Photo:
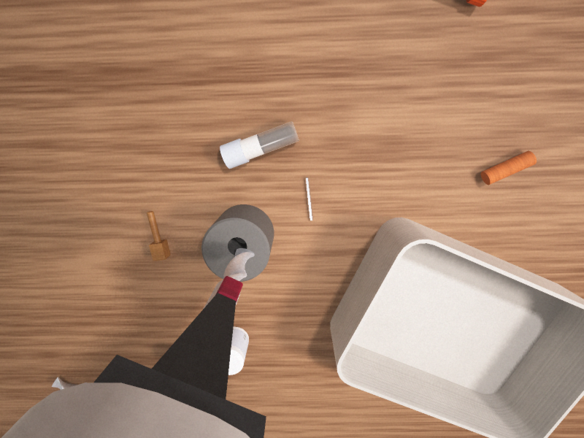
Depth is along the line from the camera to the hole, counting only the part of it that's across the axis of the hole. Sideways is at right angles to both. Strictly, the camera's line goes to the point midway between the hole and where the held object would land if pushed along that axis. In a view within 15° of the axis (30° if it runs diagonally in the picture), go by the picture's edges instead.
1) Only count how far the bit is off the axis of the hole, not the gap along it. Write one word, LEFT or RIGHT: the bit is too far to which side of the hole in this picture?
RIGHT
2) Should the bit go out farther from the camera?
No
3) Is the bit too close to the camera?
No.
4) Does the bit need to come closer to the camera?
Yes.
